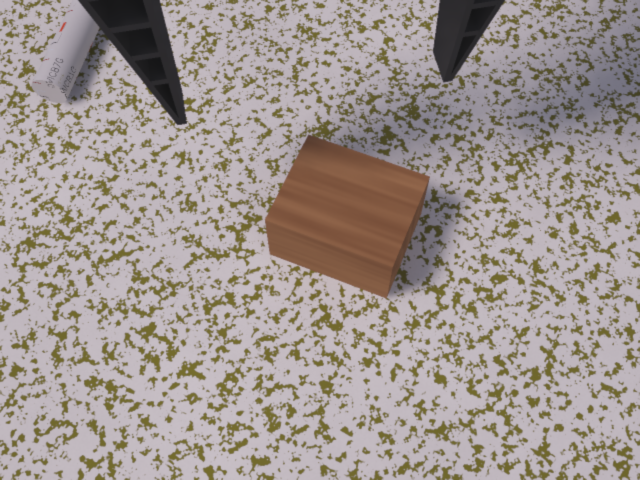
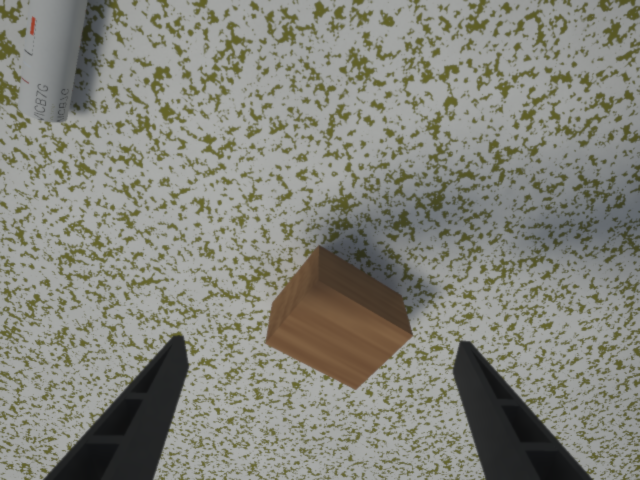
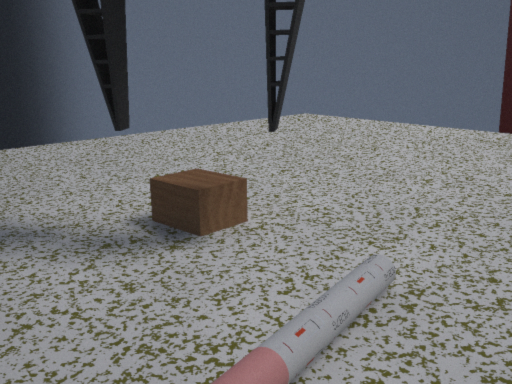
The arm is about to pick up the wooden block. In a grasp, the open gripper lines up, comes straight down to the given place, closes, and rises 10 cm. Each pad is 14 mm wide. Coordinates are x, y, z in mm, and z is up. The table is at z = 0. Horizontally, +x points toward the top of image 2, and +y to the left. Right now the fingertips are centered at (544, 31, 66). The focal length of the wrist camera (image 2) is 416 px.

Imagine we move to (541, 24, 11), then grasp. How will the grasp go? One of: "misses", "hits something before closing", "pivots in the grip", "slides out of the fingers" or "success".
slides out of the fingers
